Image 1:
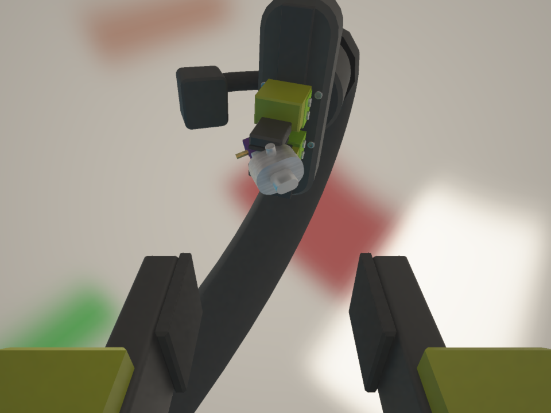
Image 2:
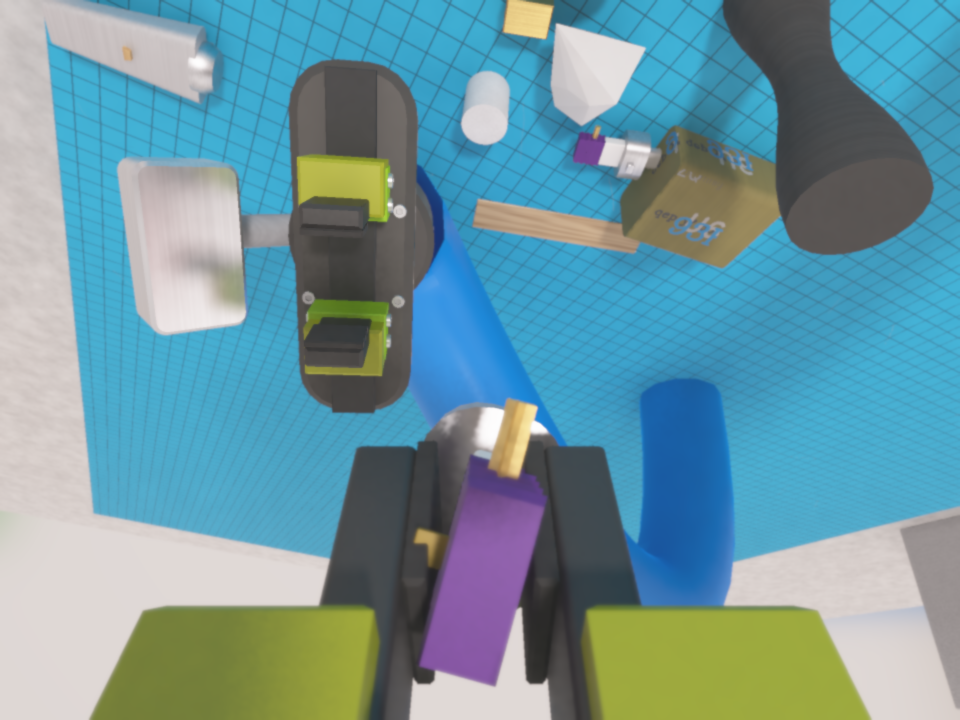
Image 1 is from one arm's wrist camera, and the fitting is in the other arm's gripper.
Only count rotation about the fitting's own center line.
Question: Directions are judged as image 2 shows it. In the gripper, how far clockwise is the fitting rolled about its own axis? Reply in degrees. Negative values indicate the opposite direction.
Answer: 15
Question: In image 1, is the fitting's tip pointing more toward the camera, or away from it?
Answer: Toward
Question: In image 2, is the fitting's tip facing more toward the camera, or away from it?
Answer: Away
